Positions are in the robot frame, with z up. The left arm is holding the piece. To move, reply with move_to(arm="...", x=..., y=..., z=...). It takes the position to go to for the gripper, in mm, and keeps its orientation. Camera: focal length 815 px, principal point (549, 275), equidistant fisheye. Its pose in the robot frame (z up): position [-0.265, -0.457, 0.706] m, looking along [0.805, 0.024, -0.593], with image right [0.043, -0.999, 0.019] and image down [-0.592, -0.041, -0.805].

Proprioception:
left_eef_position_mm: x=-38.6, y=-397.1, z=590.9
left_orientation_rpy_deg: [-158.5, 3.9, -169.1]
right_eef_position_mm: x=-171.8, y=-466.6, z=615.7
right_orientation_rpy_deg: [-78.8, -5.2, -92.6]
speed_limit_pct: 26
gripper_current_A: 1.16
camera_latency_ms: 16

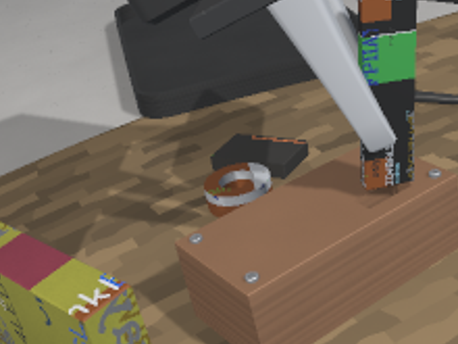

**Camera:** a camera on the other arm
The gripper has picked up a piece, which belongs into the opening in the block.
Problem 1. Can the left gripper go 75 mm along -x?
move_to(arm="left", x=-113.6, y=-397.1, z=590.9)
